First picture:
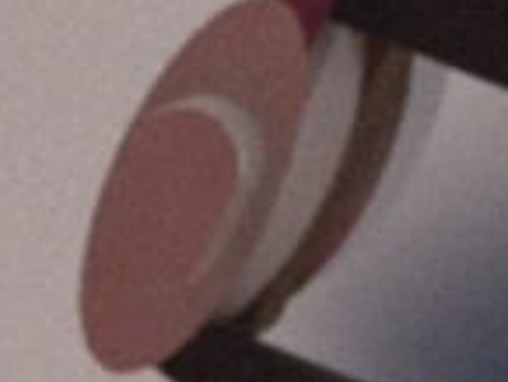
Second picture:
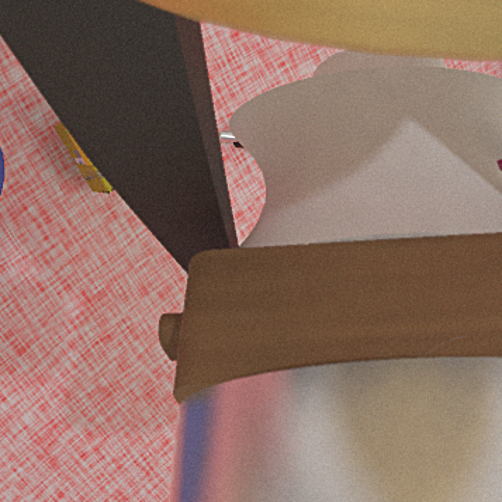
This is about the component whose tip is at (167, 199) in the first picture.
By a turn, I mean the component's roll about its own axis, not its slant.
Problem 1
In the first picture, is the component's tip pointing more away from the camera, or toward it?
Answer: Toward
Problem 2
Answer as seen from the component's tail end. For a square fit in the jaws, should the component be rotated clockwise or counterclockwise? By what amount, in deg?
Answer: 5° clockwise
